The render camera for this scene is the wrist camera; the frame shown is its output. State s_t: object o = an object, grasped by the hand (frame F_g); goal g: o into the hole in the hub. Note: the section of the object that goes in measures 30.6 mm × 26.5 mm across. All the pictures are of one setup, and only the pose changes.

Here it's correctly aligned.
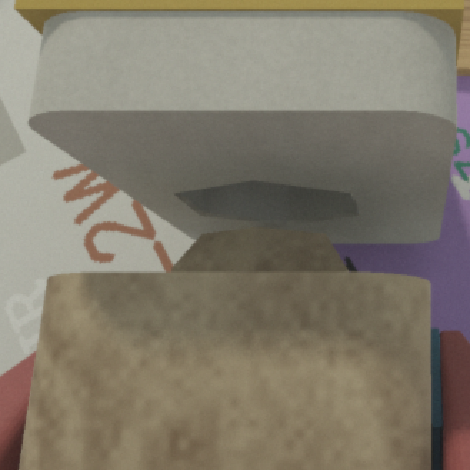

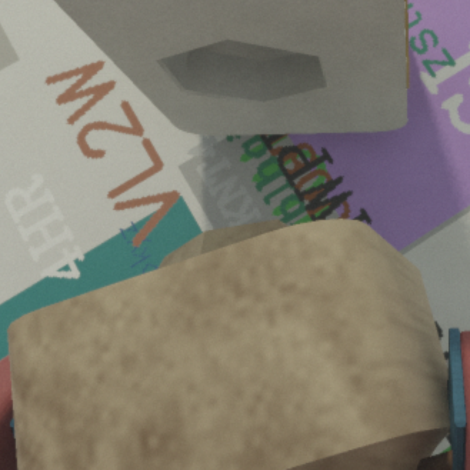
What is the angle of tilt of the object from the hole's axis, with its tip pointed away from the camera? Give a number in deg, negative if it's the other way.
8
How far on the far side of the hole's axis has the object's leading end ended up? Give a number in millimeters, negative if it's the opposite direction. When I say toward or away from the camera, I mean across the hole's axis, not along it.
-3.1
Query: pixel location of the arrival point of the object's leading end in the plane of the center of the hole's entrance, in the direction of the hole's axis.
(243, 69)
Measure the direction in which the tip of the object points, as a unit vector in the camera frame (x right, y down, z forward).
[-0.27, -0.89, 0.38]

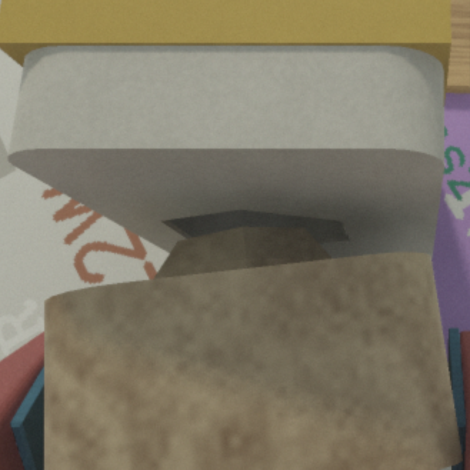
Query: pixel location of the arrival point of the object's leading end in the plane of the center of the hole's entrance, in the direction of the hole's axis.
(242, 231)
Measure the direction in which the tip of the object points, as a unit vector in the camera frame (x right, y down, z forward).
[-0.15, -0.94, 0.31]

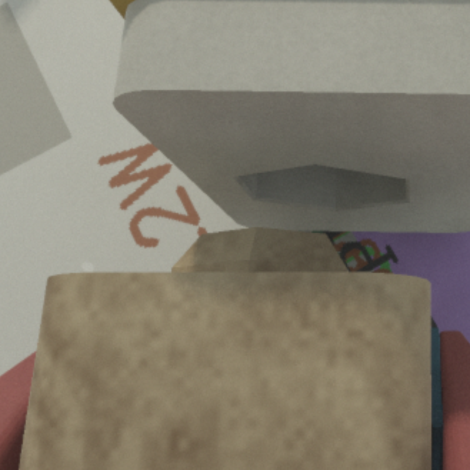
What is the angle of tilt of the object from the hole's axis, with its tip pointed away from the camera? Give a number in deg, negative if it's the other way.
0
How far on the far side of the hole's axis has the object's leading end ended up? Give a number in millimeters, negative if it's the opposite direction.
-0.6
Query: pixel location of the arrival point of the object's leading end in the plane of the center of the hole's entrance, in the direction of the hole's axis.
(274, 187)
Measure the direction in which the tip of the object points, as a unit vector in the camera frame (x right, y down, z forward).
[0.00, -0.95, 0.32]

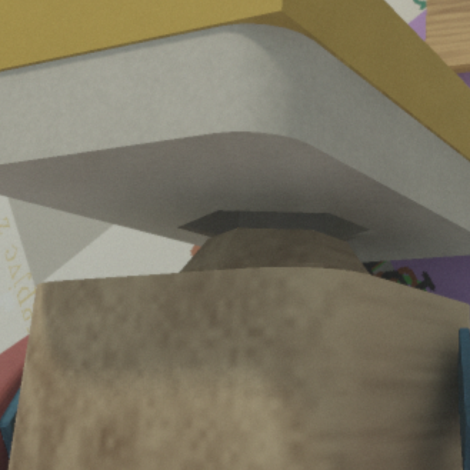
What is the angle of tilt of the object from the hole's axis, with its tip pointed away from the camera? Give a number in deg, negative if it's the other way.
0
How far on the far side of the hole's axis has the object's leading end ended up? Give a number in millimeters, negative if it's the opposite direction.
0.0
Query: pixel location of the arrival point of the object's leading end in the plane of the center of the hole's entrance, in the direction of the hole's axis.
(278, 230)
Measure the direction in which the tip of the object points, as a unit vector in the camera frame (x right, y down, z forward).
[0.00, -0.95, 0.32]

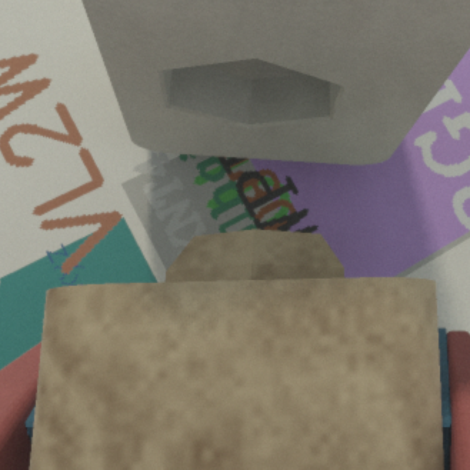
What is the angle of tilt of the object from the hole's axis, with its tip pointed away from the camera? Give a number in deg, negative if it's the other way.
-2
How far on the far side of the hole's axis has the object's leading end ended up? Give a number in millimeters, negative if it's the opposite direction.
7.4
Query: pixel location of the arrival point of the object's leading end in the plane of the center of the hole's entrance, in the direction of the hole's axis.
(268, 113)
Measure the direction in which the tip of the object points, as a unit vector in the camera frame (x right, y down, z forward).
[-0.04, -0.96, 0.28]
